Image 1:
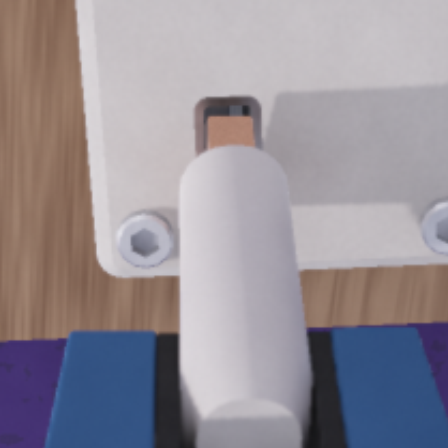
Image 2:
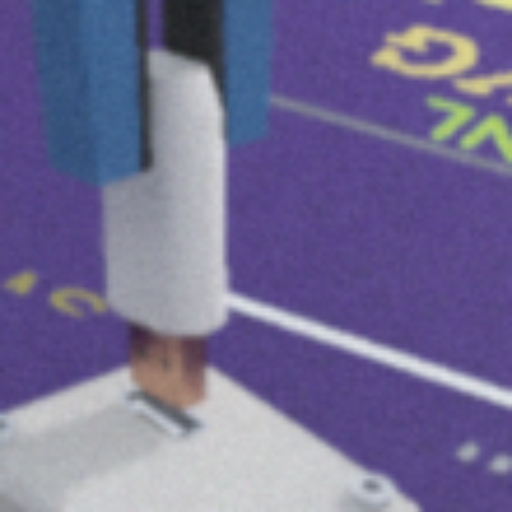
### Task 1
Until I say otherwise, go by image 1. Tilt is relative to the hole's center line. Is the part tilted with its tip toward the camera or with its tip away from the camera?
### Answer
It's tilted 9.3° with its tip toward the camera.

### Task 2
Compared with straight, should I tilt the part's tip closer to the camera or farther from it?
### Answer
Farther from the camera.

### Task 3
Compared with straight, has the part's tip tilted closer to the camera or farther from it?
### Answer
Closer to the camera.

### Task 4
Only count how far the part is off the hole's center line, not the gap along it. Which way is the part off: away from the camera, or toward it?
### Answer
toward

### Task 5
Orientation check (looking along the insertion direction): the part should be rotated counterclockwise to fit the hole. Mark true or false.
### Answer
True
